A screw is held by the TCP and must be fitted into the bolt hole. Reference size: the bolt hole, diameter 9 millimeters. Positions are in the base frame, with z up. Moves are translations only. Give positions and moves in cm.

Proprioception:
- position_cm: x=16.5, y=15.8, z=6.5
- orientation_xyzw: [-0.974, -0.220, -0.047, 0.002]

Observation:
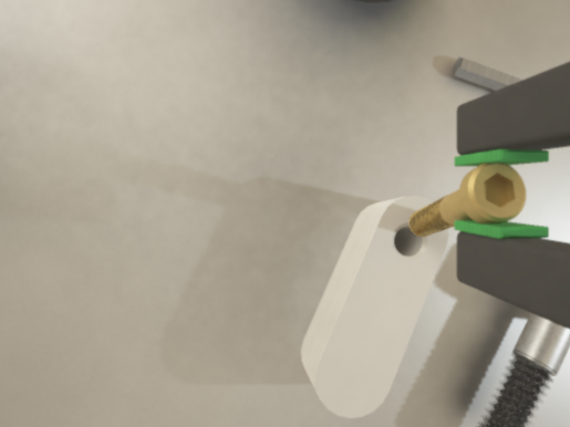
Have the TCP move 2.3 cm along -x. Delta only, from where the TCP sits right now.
x=-2.3, y=0.0, z=0.0
